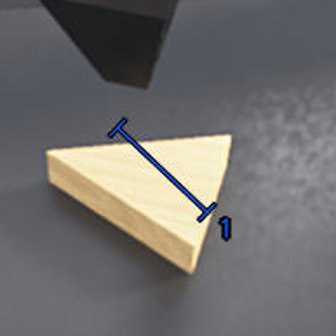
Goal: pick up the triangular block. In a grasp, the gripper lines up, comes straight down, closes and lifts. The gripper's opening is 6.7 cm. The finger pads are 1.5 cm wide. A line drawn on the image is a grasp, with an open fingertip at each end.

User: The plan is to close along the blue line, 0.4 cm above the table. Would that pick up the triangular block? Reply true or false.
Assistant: false
